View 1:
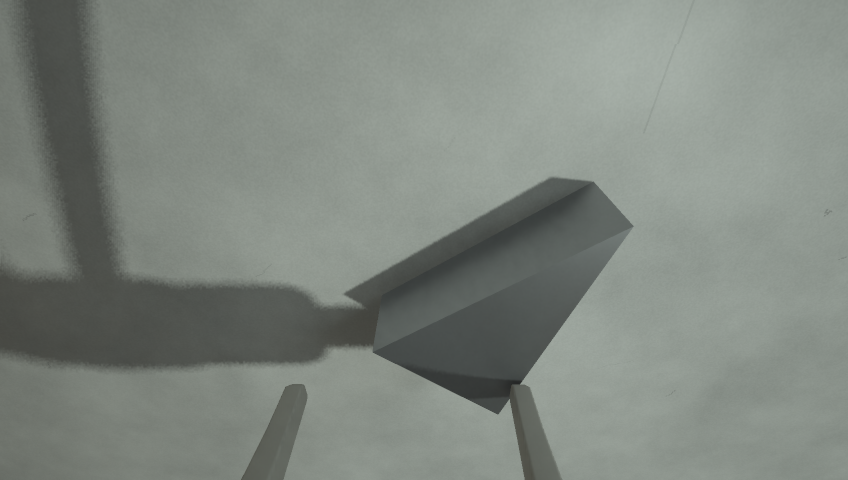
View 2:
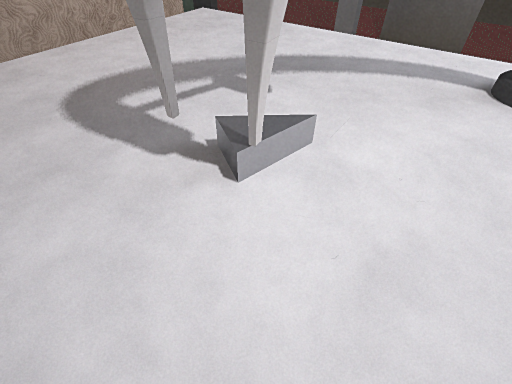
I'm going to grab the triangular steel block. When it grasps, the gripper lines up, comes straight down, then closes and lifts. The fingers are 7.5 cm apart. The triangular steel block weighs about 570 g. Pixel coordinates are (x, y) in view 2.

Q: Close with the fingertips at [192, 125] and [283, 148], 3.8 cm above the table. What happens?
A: The fingers miss it, and close on air.
